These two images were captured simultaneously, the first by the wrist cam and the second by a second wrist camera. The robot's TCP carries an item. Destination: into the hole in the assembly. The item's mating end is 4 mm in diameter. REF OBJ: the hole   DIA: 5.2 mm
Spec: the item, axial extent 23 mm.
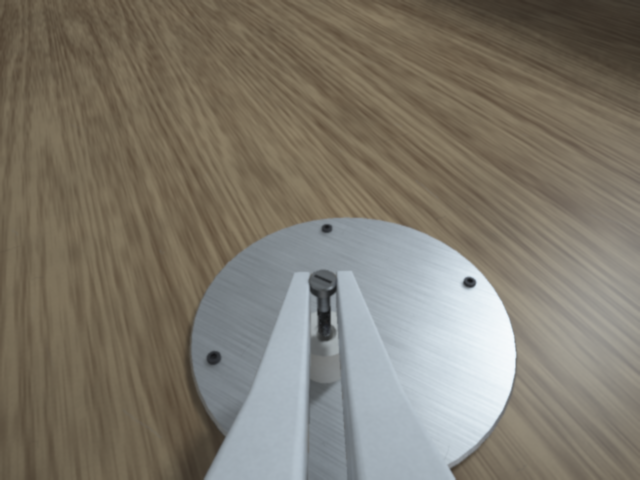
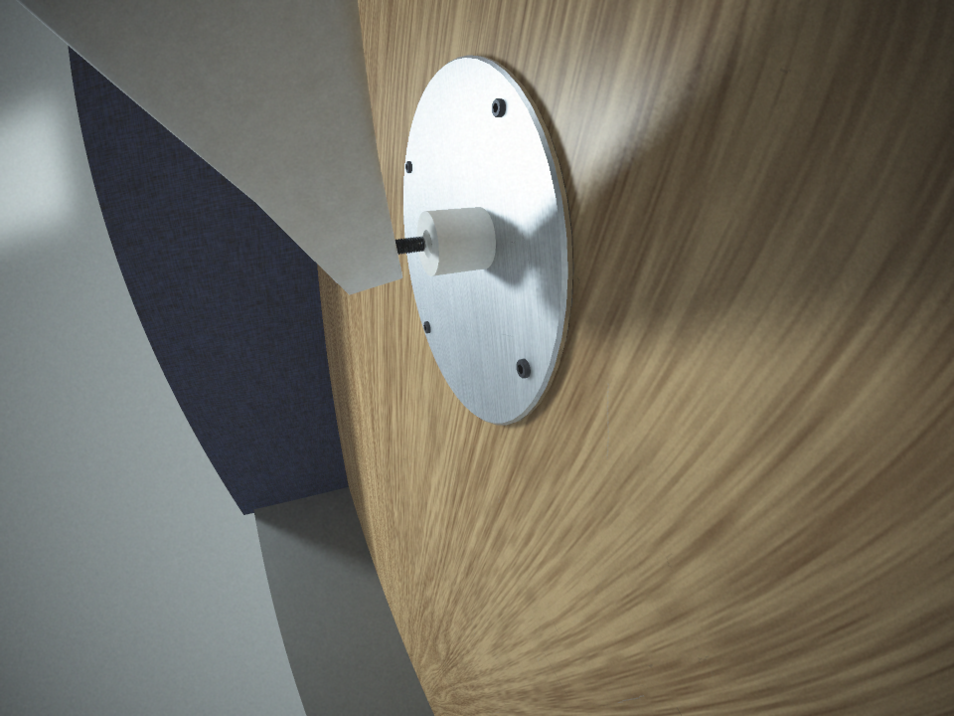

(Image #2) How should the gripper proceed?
It's lined up and straight, so push it straight in.
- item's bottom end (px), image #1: (324, 331)
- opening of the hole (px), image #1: (324, 332)
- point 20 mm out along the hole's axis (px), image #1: (323, 288)
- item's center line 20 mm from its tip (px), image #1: (323, 286)
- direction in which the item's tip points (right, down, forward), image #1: [0.03, 0.73, 0.68]
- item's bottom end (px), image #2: (423, 243)
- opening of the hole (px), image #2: (427, 243)
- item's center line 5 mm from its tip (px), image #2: (403, 246)
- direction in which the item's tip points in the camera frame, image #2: [0.90, -0.20, 0.38]
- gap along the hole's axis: 1 mm
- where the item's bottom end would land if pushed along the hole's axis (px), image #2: (427, 243)
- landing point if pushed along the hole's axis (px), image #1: (324, 333)

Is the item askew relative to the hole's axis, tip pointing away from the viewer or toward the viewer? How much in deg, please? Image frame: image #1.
0 degrees

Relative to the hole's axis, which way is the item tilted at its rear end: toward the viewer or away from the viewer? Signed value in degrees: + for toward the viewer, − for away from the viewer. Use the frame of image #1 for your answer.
0
